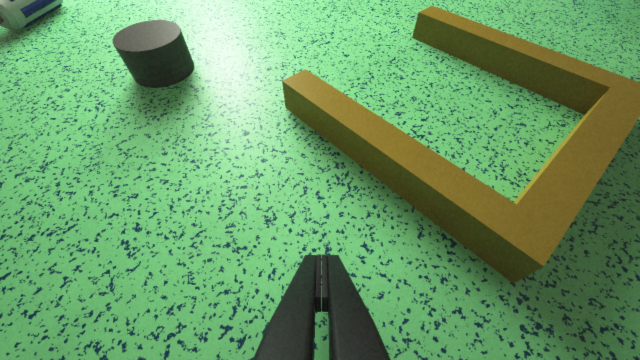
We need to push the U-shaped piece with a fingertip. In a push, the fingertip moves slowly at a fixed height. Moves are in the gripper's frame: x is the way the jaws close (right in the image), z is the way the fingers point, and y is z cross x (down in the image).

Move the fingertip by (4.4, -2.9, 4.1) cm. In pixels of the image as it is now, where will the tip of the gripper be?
(421, 151)

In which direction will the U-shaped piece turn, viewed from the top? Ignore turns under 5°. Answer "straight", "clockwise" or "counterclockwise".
straight
